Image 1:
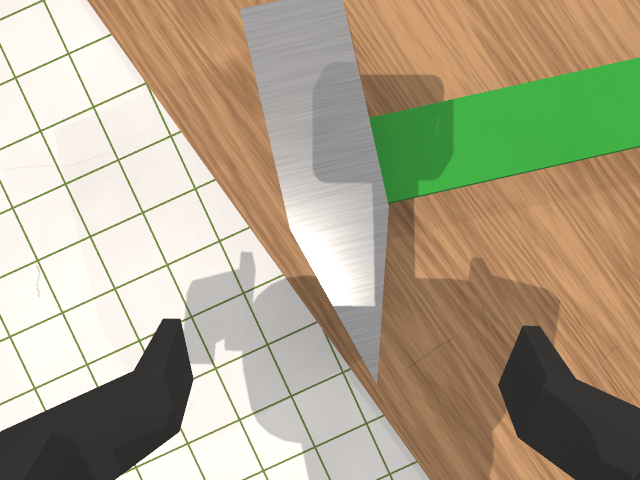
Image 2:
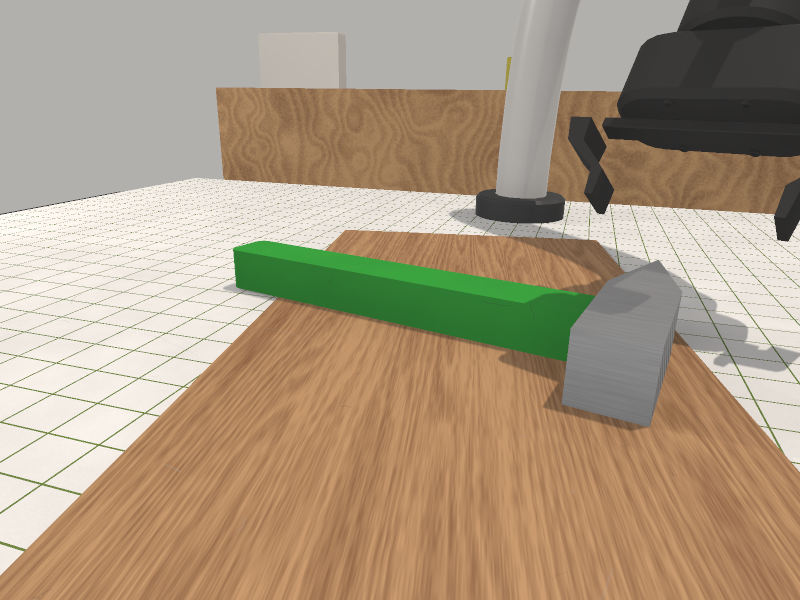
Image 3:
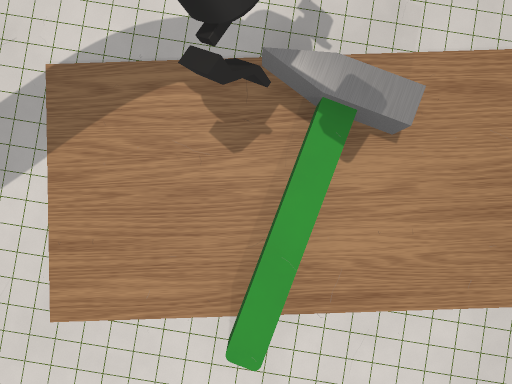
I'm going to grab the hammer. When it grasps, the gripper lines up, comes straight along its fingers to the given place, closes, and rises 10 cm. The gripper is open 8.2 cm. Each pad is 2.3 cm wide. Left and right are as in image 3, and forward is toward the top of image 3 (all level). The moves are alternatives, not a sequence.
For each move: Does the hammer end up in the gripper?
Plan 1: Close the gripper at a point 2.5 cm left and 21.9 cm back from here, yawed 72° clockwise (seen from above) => No
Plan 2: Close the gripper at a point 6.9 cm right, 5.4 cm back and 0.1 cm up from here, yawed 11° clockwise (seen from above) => No
